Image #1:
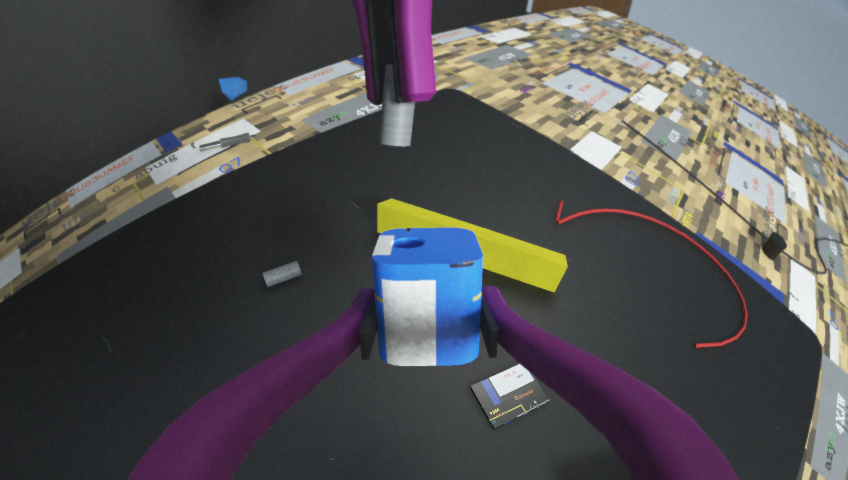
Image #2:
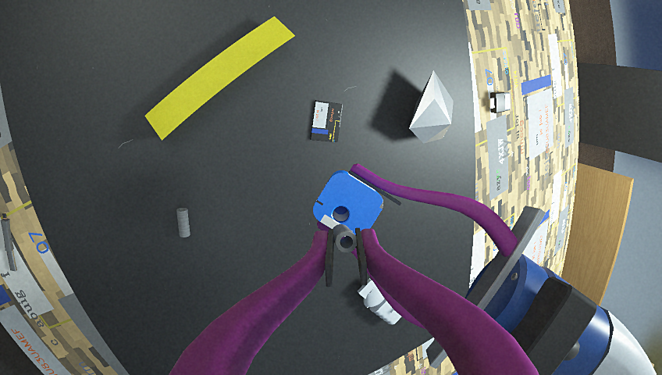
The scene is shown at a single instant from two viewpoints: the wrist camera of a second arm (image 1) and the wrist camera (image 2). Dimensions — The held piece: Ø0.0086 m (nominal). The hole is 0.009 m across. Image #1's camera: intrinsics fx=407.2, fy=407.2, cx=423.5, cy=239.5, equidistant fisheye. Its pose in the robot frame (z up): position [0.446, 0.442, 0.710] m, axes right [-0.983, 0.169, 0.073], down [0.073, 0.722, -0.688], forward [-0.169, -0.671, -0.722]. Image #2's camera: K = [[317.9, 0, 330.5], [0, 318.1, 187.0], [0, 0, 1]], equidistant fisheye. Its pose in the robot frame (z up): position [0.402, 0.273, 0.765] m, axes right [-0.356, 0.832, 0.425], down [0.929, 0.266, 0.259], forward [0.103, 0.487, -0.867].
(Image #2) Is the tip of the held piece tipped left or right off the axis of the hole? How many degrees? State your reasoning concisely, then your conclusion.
Tip at (340, 233)
20 mm back along its center line: (346, 241)
If it were straight, that would be at (340, 246)
The difference has a component of 5.6 px right
At about 2.61 px/mm, that's 5.6 / 2.61 = 2.1 mm
Its rear end leans asin(2.1 / 20) = 6° that way, so its tip points left
So: 6 deg left
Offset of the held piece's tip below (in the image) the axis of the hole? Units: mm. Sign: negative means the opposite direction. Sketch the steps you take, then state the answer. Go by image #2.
Tip at (340, 233), hole at (340, 214)
Gap along the axis ≈ 28.4 mm
Pushed straight in, it lands at (340, 220)
Its miss has a component of 6.1 px down in the image
Scale that way ≈ 1.84 px/mm
Offset = 6.1 / 1.84 = 3.3 mm
So: 3.3
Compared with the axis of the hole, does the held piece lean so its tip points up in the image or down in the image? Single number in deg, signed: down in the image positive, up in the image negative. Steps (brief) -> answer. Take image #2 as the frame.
Tip at (340, 233)
20 mm back along its center line: (346, 241)
If it were straight, that would be at (340, 246)
The difference has a component of 4.3 px up in the image
At about 2.5 px/mm, that's 4.3 / 2.5 = 1.7 mm
Its rear end leans asin(1.7 / 20) = 5° that way, so its tip points down in the image
So: 5
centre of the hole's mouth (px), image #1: (408, 242)
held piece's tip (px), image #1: (394, 143)
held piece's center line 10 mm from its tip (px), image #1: (398, 106)
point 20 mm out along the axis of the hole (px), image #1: (406, 173)
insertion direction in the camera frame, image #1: [0.02, 0.95, 0.31]
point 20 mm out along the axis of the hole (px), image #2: (340, 222)
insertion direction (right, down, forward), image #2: [0.03, -0.10, 0.99]
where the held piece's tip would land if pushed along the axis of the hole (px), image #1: (397, 244)
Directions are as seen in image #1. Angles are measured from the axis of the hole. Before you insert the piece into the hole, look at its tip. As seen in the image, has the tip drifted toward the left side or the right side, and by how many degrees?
The left side, 7 degrees
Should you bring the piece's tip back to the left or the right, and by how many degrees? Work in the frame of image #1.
The right, 7°
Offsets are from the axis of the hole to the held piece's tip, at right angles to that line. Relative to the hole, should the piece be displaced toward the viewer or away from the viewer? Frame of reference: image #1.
Away from the viewer
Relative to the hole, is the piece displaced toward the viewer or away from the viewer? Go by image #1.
Toward the viewer
